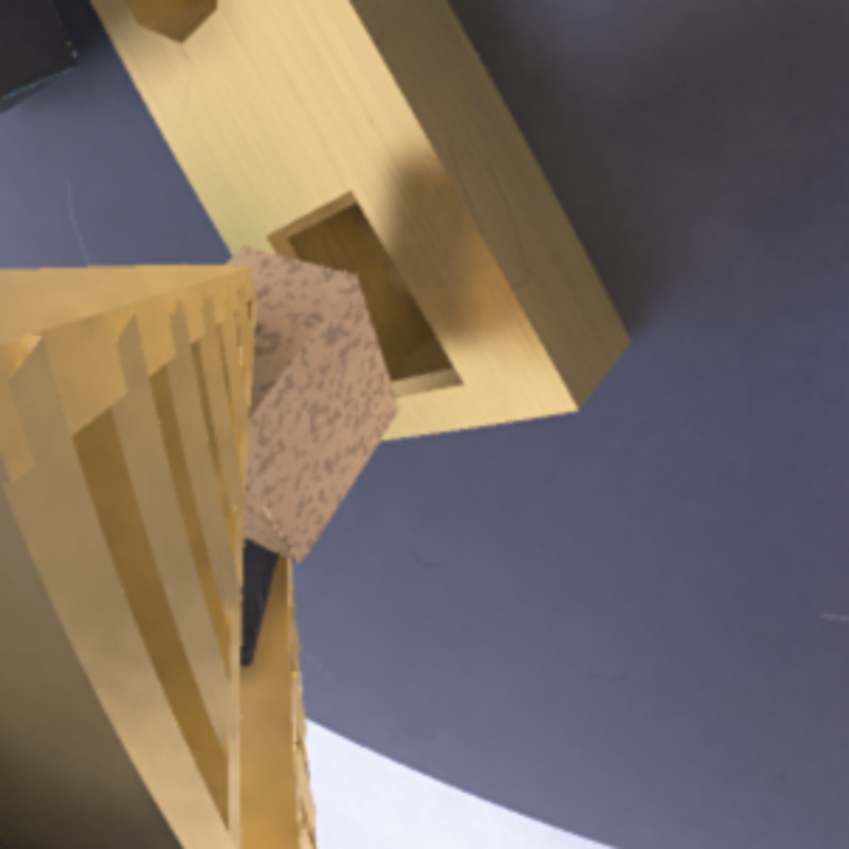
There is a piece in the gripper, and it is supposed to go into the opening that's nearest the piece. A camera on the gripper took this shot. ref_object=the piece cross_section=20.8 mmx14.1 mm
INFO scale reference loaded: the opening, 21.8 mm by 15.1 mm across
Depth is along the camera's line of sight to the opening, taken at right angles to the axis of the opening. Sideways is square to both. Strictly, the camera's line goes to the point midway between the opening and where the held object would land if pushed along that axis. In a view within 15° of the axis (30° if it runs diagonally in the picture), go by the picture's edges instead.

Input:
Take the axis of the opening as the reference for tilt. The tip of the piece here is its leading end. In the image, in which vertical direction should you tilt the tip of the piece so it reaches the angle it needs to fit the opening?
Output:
Down
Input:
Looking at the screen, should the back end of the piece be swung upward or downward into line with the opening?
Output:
upward
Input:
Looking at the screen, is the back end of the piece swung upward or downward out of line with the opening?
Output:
downward
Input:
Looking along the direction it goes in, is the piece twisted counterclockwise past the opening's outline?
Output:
No.
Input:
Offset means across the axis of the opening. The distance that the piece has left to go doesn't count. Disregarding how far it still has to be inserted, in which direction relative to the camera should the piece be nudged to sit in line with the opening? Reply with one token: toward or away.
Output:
away
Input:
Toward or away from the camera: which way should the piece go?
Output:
Away from the camera
